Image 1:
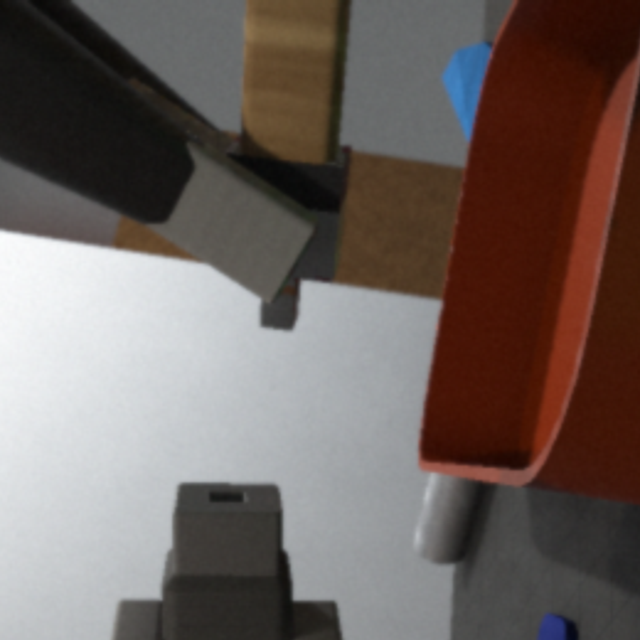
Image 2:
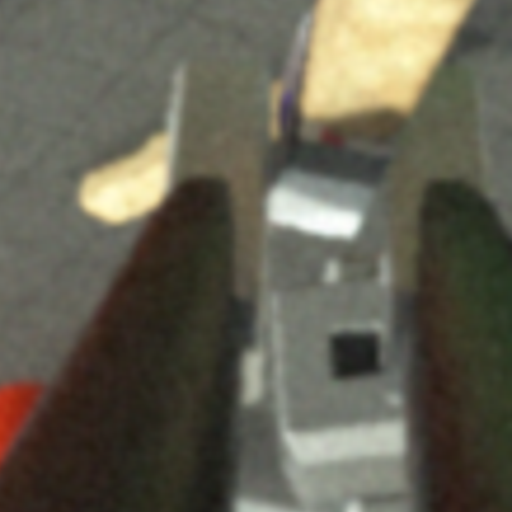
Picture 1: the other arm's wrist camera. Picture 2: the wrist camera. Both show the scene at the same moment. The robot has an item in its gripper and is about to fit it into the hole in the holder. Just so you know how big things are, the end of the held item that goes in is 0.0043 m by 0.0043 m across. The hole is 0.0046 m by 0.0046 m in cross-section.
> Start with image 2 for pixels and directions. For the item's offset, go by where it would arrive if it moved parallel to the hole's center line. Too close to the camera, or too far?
Too far.

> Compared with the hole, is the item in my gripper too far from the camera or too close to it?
It's too far from the camera.

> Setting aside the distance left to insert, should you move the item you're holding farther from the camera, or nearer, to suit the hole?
Nearer

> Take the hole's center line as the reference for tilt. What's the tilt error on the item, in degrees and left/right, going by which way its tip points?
20° left

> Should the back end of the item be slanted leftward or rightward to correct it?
It should be slanted leftward.

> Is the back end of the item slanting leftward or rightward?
It slants rightward.

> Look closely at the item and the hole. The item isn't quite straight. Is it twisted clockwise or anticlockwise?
clockwise

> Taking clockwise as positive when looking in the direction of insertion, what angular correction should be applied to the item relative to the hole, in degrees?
-12°
